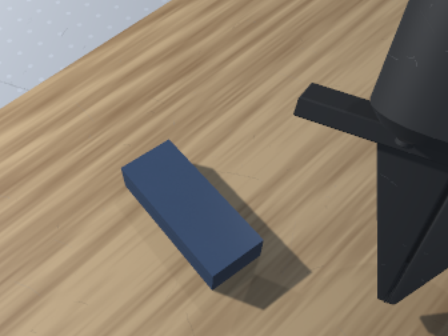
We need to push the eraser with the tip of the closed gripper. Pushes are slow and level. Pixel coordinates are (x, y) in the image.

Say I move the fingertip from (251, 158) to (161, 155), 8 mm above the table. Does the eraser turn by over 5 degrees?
Yes
